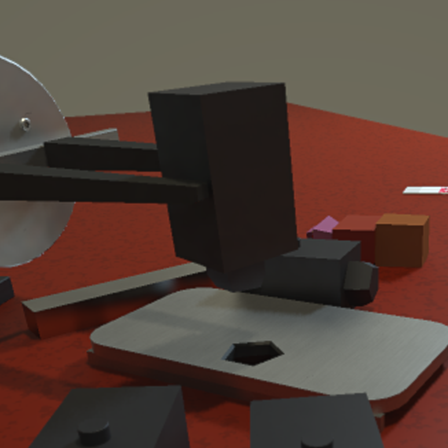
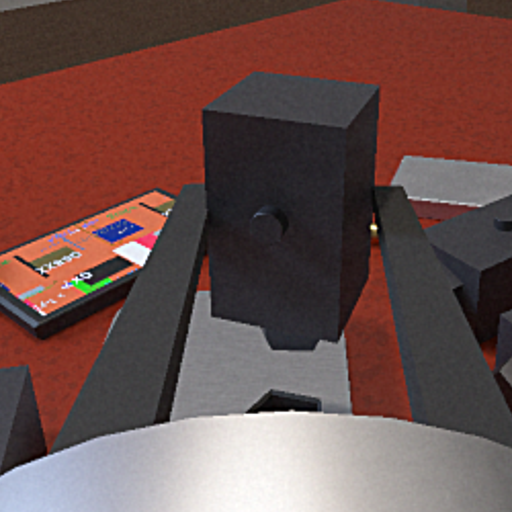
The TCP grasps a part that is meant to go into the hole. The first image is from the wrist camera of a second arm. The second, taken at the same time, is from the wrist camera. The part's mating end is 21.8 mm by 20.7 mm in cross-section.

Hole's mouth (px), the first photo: x=252, y=352
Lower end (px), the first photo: x=240, y=284
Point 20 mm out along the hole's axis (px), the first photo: x=247, y=302
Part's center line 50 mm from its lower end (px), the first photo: x=221, y=136
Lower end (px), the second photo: x=293, y=333
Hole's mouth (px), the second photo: x=283, y=418
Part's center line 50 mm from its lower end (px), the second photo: x=295, y=155
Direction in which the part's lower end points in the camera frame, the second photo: [-0.02, 0.91, 0.42]
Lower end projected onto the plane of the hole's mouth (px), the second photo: x=296, y=417
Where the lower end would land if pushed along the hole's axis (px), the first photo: x=247, y=355

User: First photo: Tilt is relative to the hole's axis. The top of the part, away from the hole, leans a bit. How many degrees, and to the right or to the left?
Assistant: 2° to the left

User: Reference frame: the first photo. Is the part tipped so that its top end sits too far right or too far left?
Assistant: left

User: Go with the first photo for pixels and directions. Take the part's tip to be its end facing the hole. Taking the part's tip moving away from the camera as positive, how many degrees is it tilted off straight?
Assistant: 2°

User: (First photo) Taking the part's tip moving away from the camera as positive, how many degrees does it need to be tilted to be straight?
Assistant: -2°

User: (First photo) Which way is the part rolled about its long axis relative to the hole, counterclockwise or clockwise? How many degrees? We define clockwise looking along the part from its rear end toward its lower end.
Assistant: Clockwise, 19°

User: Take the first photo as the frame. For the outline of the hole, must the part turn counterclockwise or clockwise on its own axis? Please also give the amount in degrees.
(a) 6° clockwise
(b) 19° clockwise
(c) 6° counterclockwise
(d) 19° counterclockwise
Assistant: d

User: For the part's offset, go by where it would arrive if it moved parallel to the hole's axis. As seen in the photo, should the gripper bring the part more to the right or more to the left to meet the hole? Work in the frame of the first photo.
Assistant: It should bring it more to the right.

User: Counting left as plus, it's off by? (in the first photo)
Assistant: 2.0 mm

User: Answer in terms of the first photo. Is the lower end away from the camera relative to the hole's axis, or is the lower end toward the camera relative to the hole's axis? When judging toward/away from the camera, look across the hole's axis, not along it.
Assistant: Toward

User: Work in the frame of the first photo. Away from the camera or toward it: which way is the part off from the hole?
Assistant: toward
